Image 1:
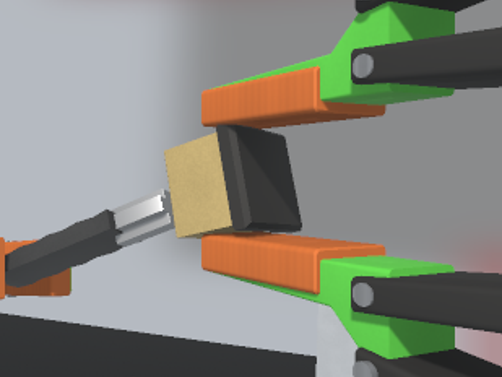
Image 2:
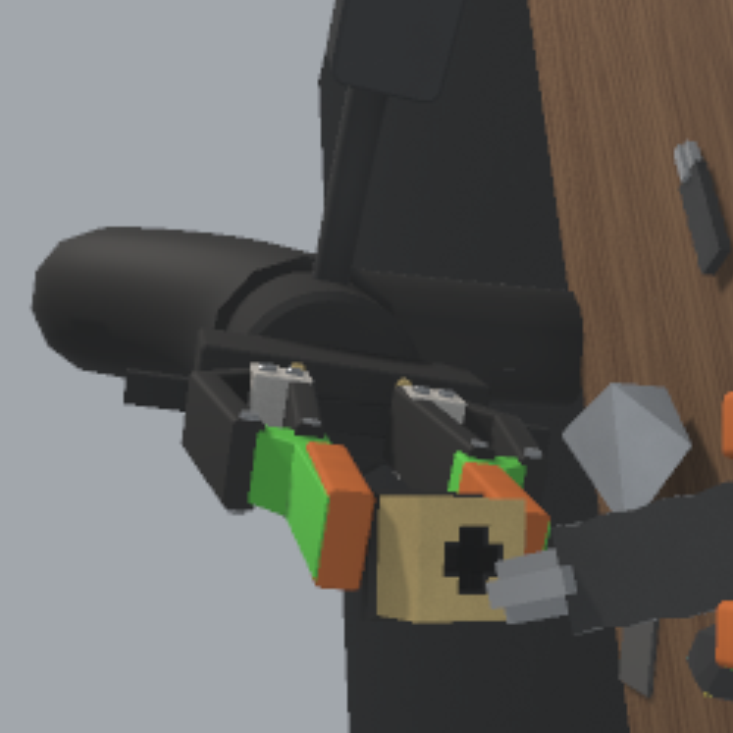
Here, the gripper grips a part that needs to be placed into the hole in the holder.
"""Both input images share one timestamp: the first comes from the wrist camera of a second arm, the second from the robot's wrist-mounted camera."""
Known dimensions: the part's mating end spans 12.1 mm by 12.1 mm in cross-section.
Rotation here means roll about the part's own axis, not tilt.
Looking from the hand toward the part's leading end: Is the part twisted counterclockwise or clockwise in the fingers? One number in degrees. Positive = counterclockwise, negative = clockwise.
7
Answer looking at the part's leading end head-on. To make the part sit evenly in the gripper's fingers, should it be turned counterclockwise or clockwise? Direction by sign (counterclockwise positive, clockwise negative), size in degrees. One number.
7
